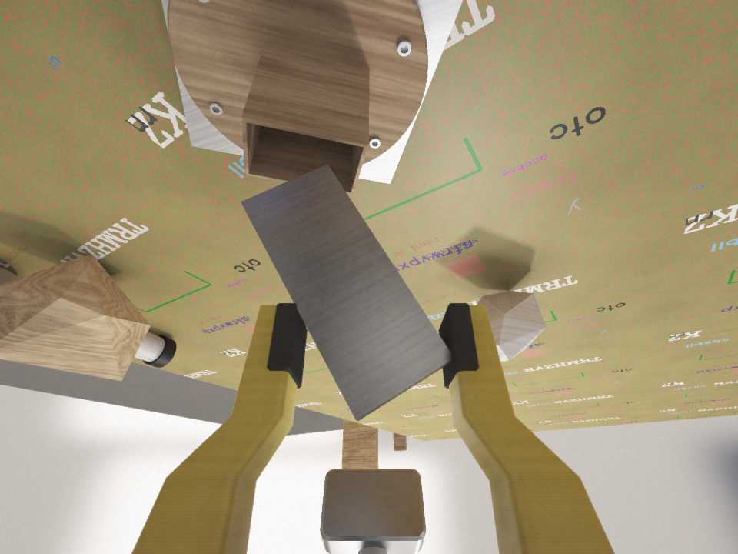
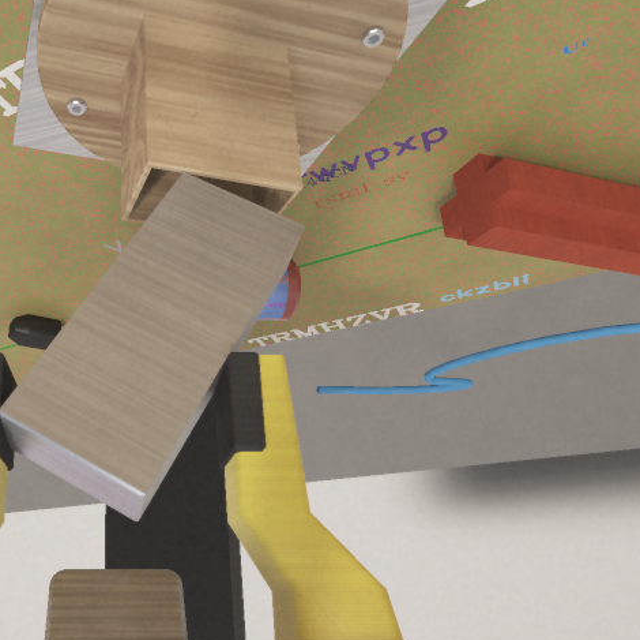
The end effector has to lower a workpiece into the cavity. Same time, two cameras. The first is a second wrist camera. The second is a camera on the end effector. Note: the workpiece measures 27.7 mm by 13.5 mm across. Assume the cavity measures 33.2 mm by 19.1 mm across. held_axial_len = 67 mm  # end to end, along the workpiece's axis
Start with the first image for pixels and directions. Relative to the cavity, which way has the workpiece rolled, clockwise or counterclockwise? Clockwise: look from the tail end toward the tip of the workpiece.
counterclockwise
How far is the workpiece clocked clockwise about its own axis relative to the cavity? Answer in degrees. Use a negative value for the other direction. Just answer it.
-14
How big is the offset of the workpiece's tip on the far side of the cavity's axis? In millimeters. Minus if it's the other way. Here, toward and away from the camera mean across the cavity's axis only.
7.4
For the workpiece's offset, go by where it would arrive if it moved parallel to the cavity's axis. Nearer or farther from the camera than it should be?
farther
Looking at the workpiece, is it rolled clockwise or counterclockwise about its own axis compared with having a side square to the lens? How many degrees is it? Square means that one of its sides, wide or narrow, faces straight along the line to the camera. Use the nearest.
clockwise, 8 degrees
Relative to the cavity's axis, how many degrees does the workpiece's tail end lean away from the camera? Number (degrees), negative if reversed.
1
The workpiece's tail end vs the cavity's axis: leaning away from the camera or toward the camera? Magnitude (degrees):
away, 1 degree
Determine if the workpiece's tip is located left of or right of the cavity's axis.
left
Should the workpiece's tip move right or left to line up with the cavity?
right
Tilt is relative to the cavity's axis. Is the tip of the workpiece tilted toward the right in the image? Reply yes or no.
no
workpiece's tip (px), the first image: (288, 194)
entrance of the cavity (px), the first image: (303, 161)
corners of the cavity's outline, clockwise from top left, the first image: (246, 122), (363, 147), (351, 192), (248, 173)
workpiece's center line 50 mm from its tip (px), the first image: (370, 334)
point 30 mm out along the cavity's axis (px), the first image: (292, 239)
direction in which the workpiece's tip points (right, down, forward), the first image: [-0.51, -0.81, 0.30]
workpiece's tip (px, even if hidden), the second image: (237, 220)
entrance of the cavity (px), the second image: (208, 205)
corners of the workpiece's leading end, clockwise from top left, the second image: (186, 173), (303, 225), (285, 266), (178, 216)
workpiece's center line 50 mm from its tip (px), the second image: (119, 394)
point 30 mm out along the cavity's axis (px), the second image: (215, 326)
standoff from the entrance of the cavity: 8.0 mm
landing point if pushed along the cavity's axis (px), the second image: (234, 188)
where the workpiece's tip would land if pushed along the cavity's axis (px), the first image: (291, 176)
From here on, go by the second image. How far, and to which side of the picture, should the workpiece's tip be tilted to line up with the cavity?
28° to the left
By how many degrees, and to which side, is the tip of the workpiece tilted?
28° to the right
